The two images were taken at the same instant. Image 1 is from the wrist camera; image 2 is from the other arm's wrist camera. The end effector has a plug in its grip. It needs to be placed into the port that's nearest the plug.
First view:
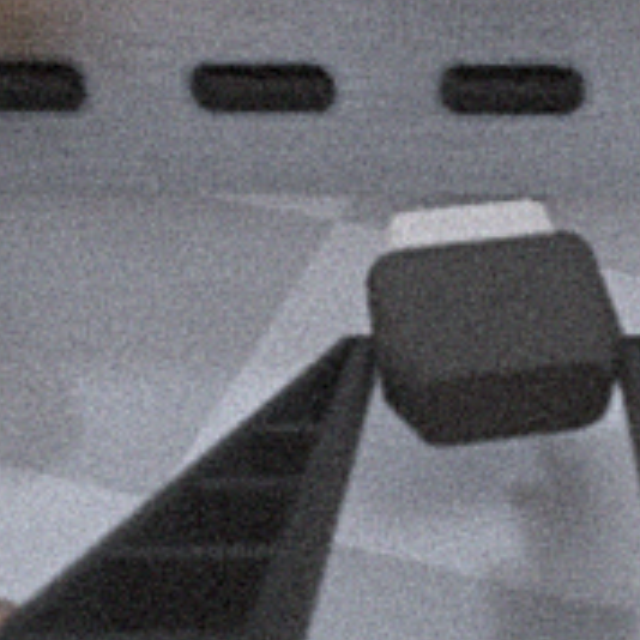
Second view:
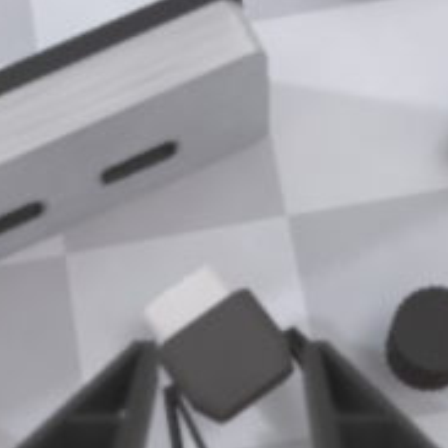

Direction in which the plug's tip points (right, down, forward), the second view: [-0.59, -0.76, 0.26]

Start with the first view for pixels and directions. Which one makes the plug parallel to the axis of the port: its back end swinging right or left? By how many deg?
10 degrees left

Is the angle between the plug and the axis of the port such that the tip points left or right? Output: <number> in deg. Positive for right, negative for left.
-10
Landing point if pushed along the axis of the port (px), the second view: (117, 171)

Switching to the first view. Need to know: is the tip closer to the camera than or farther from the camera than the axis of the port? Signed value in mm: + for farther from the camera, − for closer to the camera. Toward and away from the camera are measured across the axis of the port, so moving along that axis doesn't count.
-1
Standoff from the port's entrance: 32 mm

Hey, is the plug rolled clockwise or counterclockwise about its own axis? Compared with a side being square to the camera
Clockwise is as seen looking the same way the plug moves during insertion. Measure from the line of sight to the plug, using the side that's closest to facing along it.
Clockwise
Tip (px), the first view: (467, 230)
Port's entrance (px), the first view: (512, 90)
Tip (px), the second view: (177, 290)
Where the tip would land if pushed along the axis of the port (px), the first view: (473, 85)
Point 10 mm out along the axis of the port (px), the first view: (512, 131)
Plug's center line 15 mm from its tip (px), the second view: (216, 343)
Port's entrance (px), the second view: (139, 162)
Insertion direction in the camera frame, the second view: [-0.43, -0.86, 0.27]
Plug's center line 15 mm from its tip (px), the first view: (488, 311)

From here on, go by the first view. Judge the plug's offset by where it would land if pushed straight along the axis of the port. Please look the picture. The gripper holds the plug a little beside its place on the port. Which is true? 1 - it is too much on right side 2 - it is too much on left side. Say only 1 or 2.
2

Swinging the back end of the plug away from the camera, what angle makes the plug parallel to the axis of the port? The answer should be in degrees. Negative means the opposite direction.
1

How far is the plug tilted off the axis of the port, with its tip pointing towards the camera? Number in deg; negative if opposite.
-1

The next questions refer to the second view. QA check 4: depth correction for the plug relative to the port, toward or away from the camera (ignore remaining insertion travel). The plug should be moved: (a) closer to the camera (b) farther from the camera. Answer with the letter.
b
